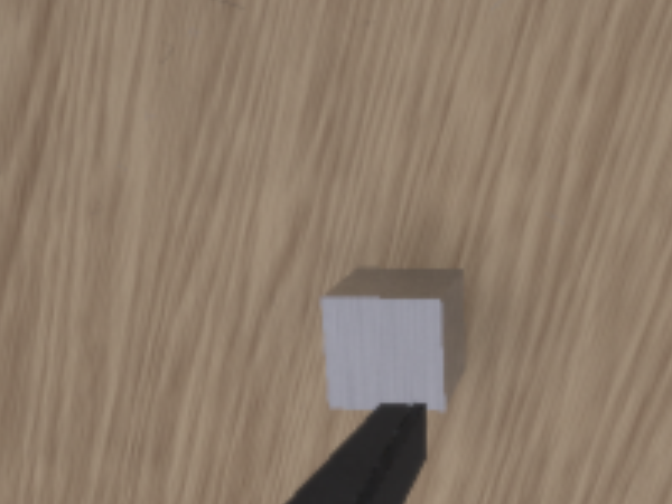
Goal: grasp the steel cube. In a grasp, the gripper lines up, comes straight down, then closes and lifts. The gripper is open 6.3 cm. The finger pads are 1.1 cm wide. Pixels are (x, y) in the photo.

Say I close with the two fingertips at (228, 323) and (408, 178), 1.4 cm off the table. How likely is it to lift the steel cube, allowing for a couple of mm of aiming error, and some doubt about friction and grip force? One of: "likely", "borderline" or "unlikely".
unlikely
